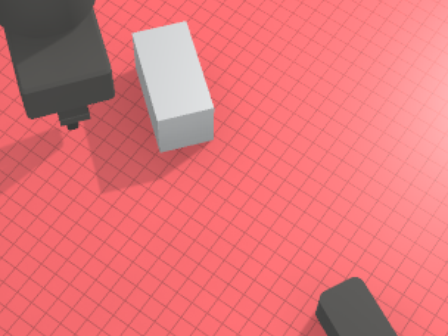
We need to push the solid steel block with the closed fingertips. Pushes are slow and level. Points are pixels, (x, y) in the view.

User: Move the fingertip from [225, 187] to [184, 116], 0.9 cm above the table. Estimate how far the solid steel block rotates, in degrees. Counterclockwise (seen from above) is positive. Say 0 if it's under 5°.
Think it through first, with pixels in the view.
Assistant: In the view, it goes mostly up.
The center of mass is at [173, 86]. Projected to the push's height, it's at [173, 95].
The push's line passes through the center of mass.
Pushing up, through the center of mass, slides it with almost no turn.
Answer: 0
